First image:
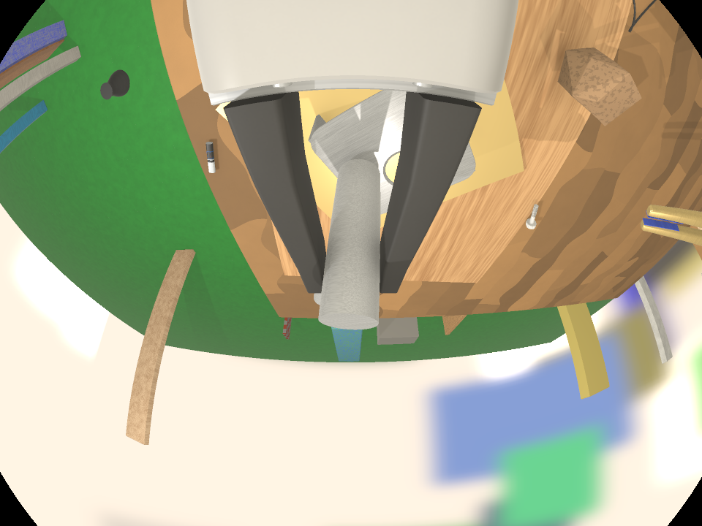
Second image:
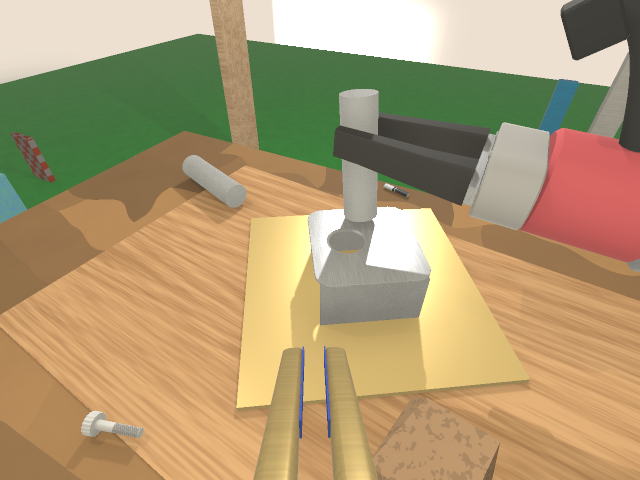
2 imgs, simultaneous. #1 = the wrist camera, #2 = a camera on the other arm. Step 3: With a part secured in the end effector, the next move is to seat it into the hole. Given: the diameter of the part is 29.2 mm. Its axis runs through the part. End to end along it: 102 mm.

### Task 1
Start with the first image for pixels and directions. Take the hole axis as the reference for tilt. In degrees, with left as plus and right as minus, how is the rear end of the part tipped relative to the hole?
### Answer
+5°
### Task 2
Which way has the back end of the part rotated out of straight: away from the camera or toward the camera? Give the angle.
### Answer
Away from the camera, 6°
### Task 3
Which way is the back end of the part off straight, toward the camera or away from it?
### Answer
Away from the camera, by 6°.
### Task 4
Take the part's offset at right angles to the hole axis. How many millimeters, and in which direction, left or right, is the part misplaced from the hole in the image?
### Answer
33 mm, left
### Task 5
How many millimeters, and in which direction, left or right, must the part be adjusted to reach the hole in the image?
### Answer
33 mm, right
